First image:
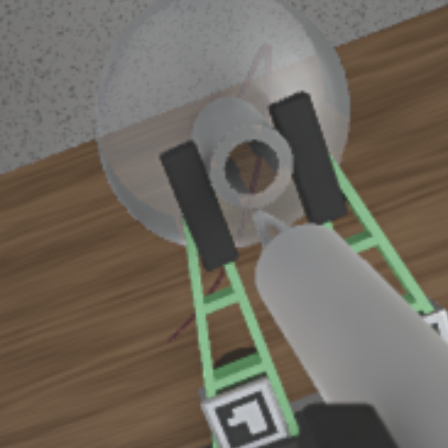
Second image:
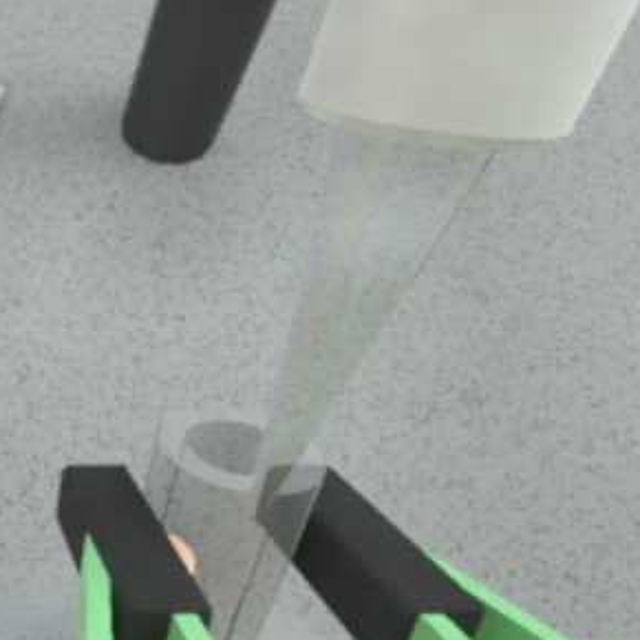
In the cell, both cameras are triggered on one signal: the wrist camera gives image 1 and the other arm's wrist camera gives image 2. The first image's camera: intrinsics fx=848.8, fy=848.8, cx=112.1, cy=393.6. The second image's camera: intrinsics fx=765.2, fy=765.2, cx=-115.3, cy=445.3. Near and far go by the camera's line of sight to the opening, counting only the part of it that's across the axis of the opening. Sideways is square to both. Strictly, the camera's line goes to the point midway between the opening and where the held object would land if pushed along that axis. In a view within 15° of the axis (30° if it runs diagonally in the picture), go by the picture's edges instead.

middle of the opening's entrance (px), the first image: (251, 167)
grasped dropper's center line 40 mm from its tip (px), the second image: (455, 40)
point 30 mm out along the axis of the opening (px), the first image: (280, 207)
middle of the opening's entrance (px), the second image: (239, 447)
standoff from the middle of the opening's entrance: 0.0002 m
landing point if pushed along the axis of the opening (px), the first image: (257, 213)
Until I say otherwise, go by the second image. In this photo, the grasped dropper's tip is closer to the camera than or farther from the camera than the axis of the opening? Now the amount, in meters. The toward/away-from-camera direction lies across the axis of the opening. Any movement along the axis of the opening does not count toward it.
closer, 0.0093 m
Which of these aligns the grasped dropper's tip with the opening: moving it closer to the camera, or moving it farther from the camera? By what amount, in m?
farther, 0.0093 m
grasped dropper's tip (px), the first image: (258, 214)
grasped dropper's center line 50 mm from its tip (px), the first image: (327, 302)
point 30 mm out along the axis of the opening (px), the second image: (331, 159)
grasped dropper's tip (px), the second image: (259, 500)
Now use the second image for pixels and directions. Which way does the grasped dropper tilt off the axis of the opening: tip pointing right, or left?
left
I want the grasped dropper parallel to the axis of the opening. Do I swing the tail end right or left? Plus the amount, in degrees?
left, 2.8 degrees
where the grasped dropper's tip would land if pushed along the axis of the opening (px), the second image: (258, 501)
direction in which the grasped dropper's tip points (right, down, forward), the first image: [-0.07, -0.47, 0.88]
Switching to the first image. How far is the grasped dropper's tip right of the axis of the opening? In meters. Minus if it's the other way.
0.0021
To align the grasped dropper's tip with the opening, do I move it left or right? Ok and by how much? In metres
left, 0.0021 m
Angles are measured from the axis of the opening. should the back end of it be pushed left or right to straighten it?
left
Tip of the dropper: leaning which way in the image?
Left
